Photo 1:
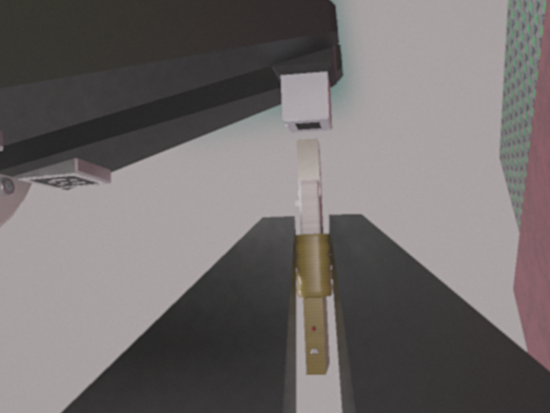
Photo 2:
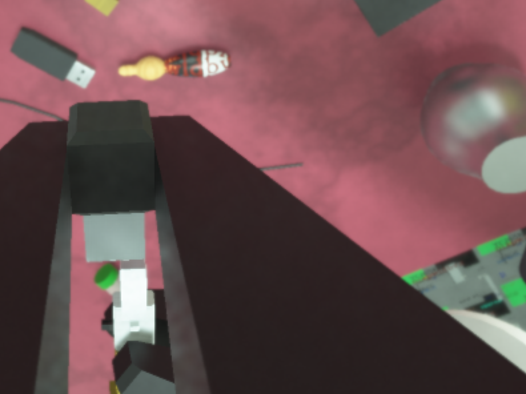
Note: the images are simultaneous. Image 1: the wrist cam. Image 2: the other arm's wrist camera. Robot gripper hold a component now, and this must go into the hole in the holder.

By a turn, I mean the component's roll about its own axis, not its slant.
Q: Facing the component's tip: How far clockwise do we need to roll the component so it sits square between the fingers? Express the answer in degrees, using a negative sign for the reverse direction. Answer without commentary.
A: -6

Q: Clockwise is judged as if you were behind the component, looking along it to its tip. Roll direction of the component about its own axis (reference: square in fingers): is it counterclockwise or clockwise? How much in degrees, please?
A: counterclockwise, 6°

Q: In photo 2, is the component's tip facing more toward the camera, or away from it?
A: toward
